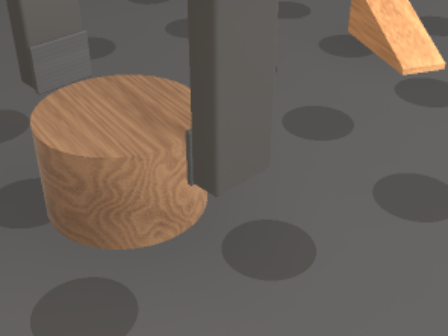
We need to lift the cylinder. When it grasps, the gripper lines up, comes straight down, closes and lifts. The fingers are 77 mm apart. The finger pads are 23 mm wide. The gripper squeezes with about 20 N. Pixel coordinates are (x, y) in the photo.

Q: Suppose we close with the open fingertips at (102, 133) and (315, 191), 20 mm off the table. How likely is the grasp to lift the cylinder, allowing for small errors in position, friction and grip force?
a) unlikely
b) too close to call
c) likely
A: a
